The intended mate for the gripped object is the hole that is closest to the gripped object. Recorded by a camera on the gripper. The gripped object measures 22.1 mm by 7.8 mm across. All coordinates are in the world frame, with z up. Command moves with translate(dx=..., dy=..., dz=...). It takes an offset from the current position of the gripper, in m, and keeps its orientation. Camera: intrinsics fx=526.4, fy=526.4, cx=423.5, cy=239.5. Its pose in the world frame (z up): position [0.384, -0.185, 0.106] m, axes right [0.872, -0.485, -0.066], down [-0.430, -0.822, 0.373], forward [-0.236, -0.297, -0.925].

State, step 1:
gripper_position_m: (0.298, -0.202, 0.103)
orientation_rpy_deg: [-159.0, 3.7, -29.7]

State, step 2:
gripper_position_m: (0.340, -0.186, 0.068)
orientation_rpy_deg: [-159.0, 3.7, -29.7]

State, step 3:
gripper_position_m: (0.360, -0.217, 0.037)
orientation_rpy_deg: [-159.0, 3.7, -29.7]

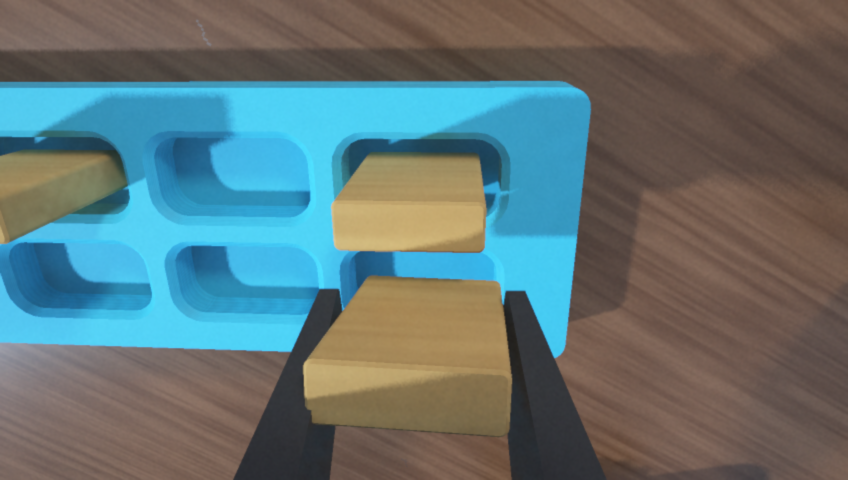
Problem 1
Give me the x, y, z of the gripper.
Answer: (0.360, -0.217, 0.037)
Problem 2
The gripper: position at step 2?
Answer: (0.340, -0.186, 0.068)
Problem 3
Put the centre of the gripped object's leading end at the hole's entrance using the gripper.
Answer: translate(dx=-0.006, dy=-0.004, dz=-0.017)
